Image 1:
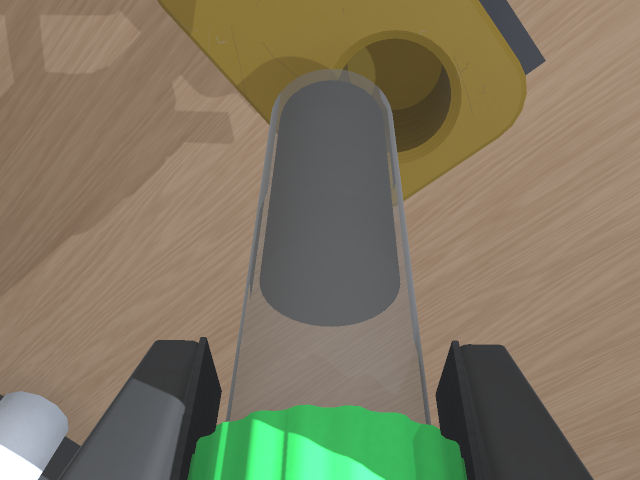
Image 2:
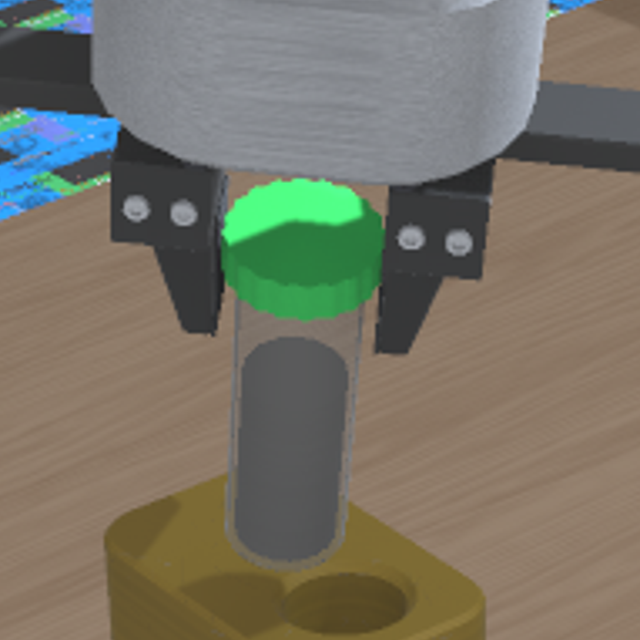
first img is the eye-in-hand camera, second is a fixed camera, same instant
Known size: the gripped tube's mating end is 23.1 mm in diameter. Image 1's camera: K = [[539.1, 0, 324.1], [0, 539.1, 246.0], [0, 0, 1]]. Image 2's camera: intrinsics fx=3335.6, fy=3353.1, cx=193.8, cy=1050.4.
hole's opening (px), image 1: (392, 101)
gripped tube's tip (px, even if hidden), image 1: (331, 122)
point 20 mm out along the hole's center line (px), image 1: (390, 135)
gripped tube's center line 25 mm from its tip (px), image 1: (330, 211)
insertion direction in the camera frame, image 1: [0.12, -0.53, 0.84]
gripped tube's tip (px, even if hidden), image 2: (284, 531)
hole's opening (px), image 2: (344, 596)
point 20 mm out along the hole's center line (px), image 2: (342, 505)
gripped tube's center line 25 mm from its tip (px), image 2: (291, 435)
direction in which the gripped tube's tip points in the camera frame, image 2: [-0.03, 0.59, 0.80]
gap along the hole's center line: 14 mm
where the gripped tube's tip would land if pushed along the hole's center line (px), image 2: (287, 595)
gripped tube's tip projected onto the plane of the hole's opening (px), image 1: (339, 99)
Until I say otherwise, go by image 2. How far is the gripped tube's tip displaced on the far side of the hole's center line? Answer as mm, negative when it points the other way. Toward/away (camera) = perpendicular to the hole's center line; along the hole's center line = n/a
1
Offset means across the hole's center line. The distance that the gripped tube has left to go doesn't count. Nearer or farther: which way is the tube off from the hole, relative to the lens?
Farther
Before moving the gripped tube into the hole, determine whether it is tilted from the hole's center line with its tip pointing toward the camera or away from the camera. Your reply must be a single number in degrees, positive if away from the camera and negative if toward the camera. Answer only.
15
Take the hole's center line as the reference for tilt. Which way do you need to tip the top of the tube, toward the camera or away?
away
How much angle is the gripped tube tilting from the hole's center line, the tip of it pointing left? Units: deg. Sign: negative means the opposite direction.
4
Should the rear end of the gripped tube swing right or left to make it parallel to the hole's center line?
left
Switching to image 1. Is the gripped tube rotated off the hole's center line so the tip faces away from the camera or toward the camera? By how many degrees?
14° toward
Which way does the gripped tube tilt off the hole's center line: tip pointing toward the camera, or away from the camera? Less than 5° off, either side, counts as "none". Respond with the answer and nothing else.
toward
